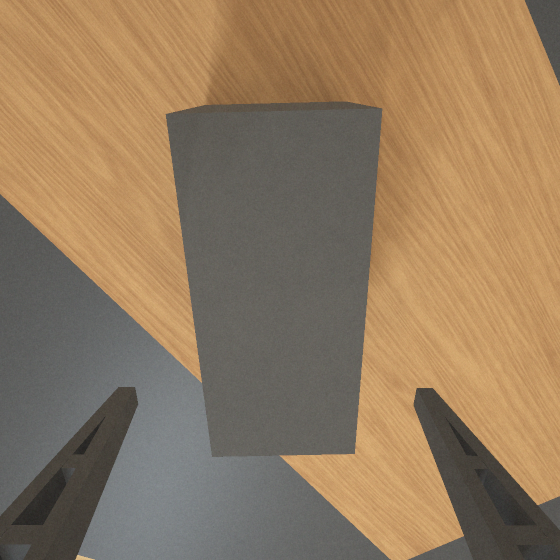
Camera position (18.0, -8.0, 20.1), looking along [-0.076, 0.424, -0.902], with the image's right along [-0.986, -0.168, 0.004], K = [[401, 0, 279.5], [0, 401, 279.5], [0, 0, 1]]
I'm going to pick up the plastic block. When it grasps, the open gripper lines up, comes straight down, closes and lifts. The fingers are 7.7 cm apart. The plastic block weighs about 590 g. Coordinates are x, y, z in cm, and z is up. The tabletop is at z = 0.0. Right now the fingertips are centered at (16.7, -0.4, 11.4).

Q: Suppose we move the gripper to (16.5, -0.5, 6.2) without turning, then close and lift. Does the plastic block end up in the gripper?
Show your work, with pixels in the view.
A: Open fingertips: (184, 303) and (380, 304)
Their height above the table: 6.2 cm
Way in: clear.
The fingers overlap it by 0.9 cm from their tips.
Width at the pads: 6.3 cm
Once gripped, the pads press on it head-on.
Weight: about 590 g
Center of mass: (279, 277), 0.1 cm horizontally from the middle of where it's gripped
The pads can hold that.
Answer: Yes.
